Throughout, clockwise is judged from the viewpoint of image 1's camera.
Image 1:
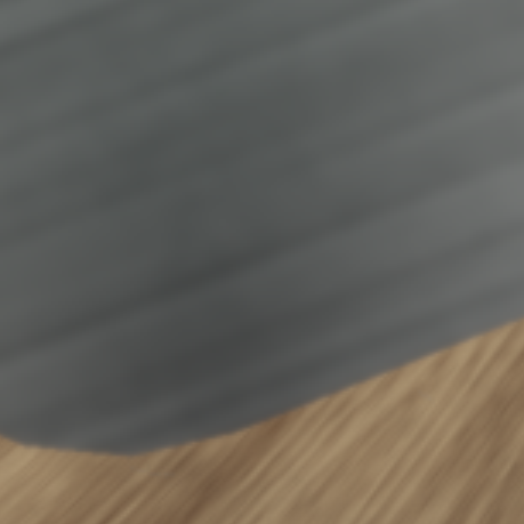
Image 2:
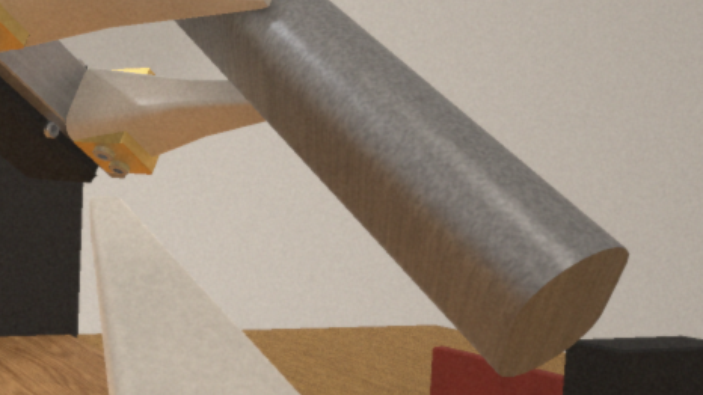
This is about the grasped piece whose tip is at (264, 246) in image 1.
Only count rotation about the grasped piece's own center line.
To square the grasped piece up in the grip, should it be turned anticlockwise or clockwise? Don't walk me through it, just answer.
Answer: Clockwise
